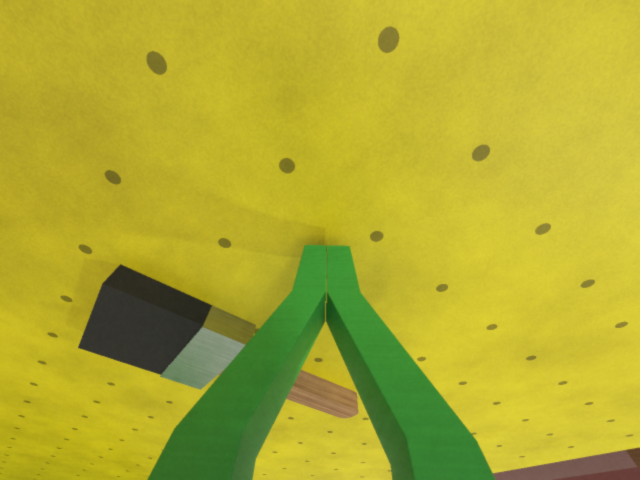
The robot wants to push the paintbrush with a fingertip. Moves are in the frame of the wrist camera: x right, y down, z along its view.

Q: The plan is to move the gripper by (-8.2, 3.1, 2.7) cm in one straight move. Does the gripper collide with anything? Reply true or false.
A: true

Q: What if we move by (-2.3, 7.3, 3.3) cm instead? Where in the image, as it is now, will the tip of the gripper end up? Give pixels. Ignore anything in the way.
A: (280, 395)

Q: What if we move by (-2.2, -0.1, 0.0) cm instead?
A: (271, 257)
